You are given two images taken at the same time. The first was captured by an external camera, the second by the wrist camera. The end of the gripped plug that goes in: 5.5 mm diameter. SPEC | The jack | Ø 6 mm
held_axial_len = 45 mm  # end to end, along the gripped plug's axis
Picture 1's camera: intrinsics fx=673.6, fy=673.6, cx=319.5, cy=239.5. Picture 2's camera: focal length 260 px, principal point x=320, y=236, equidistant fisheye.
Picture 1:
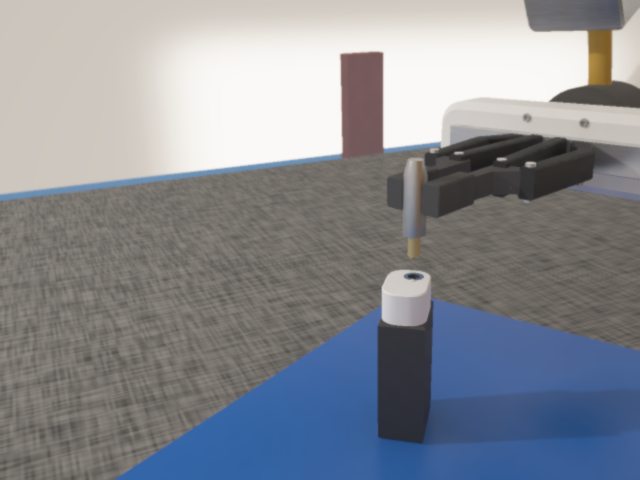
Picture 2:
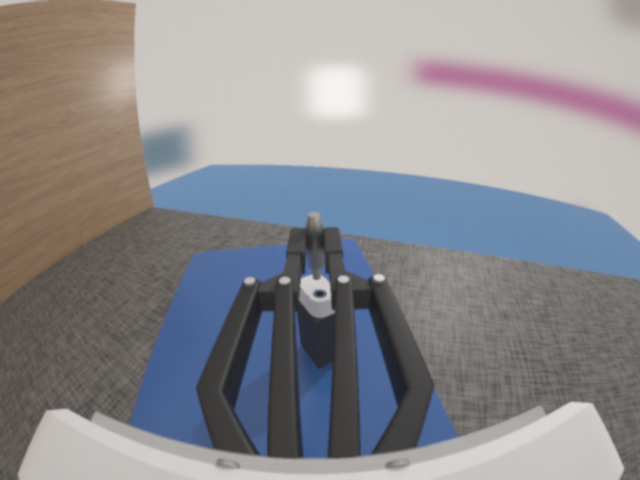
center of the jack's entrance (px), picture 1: x=413, y=276
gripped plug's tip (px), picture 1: x=413, y=257
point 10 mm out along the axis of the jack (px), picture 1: x=414, y=256
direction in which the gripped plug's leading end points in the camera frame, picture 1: [0.03, 0.94, 0.33]
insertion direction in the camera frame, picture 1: [0.03, 0.94, 0.33]
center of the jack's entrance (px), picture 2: x=319, y=293
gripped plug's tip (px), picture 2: x=316, y=278
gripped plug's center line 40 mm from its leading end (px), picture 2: x=314, y=223
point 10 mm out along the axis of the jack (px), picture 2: x=319, y=282
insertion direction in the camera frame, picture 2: [0.02, 0.89, 0.46]
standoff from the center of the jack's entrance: 0.0109 m
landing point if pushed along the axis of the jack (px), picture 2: x=317, y=291
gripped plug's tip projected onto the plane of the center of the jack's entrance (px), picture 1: x=413, y=279

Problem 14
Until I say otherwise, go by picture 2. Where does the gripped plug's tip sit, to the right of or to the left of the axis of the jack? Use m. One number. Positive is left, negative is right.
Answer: 0.0017

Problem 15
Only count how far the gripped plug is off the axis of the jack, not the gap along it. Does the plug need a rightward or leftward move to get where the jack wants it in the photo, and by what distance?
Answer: Rightward, 1.7 mm

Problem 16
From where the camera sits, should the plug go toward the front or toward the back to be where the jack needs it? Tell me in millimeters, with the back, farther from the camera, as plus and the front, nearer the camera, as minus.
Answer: -2.6 mm

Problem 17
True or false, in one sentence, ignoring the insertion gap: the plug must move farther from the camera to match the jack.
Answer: False, it must not move farther from the camera.

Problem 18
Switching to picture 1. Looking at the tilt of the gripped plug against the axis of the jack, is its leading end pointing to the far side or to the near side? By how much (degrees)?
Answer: 0°
